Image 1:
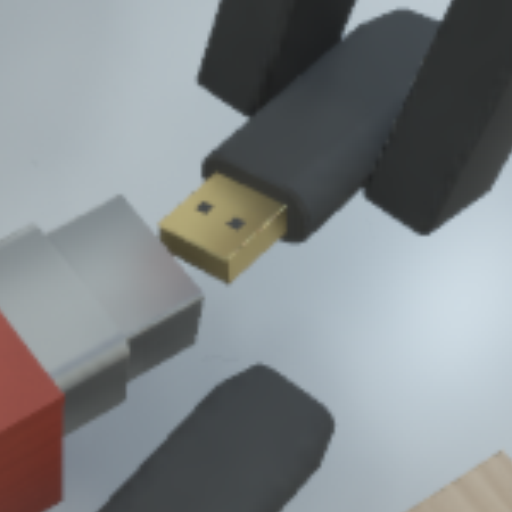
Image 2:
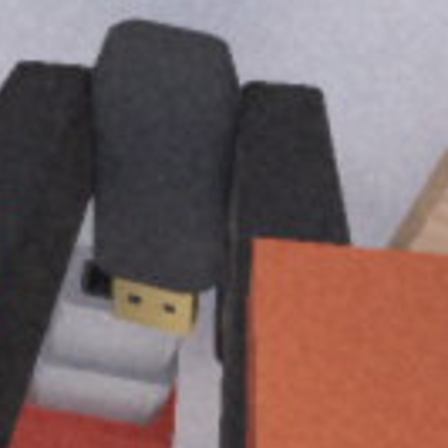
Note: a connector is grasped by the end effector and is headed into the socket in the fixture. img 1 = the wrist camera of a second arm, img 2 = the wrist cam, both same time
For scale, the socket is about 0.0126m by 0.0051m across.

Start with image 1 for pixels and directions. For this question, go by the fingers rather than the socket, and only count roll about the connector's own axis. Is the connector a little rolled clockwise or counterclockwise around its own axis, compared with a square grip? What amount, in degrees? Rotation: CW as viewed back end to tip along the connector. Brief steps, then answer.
Across its tip, its midline runs from (157, 236) to (227, 273)
Square in the fingers, that would run from (157, 229) to (227, 280)
So it's rolled about 12° clockwise
Answer: Clockwise, 12°

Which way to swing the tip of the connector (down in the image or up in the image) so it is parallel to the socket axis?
Up

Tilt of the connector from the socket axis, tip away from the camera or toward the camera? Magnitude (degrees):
Toward, 7°

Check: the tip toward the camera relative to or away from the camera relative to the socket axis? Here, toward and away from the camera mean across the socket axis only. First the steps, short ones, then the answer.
Image 1: tip at (192, 254), socket at (157, 270)
Image 2: tip at (155, 317), socket at (128, 284)
Let g be the gap along the axis, d the offset away from image 1's camera, and s the offset downward in image 1
s ≈ 0.4 mm
In image 1 it looks 4.8 mm out along the axis: 0.92 g - 0.39 d = 4.8
In image 2 it looks -3.2 mm out along the axis: 0.65 g + 0.58 d + 0.49 s = -3.2
Solving: g = 1.9 mm, d = -7.9 mm
Answer: Toward

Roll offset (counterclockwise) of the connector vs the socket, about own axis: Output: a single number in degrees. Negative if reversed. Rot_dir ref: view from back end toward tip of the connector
-14
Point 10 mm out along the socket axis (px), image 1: (217, 236)
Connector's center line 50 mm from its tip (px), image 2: (167, 48)
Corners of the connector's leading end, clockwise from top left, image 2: (122, 296), (197, 315), (189, 338), (112, 318)
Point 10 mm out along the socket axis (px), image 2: (144, 242)
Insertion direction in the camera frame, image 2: [-0.30, 0.73, 0.61]
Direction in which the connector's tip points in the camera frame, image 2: [-0.08, 0.77, 0.63]
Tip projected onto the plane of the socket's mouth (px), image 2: (152, 324)
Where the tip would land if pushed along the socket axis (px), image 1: (180, 261)
